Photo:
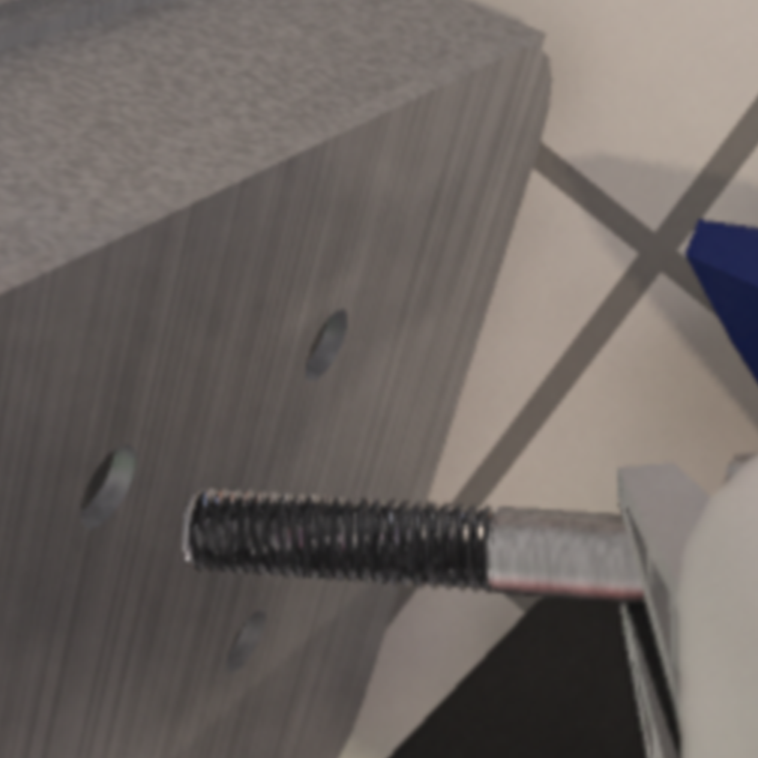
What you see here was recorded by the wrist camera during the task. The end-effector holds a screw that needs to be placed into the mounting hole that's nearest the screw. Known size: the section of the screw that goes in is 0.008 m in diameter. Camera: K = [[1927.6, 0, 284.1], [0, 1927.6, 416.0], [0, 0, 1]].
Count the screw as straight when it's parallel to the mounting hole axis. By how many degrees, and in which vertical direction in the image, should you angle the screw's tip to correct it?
22° up
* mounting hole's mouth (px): (108, 486)
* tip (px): (198, 528)
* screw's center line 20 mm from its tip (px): (399, 542)
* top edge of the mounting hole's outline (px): (131, 445)
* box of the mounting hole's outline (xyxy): [80, 444, 136, 528]
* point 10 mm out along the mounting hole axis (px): (193, 532)
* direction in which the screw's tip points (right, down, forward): [-0.93, -0.04, 0.36]
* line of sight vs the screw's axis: 66 degrees
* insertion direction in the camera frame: [-0.84, -0.43, 0.34]
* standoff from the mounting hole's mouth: 11 mm
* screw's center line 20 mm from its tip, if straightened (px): (378, 627)
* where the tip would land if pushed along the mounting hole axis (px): (109, 480)
